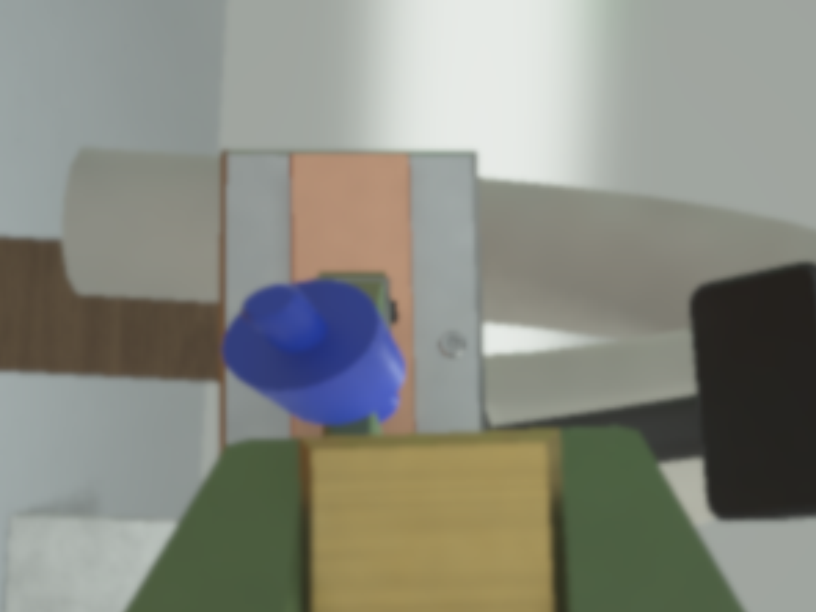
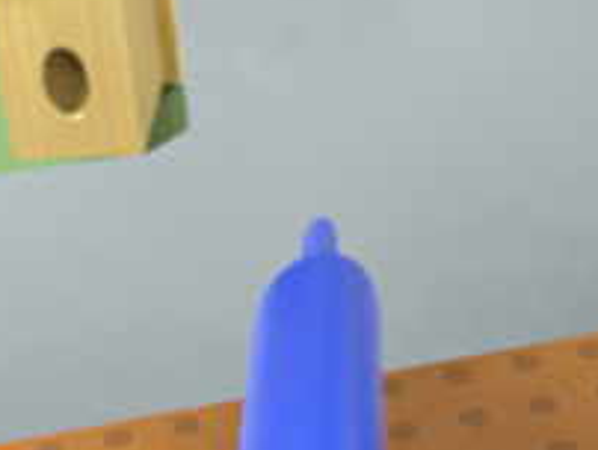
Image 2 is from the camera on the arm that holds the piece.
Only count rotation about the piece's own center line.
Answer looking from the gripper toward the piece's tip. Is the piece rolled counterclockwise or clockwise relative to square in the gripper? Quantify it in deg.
Clockwise, 16°
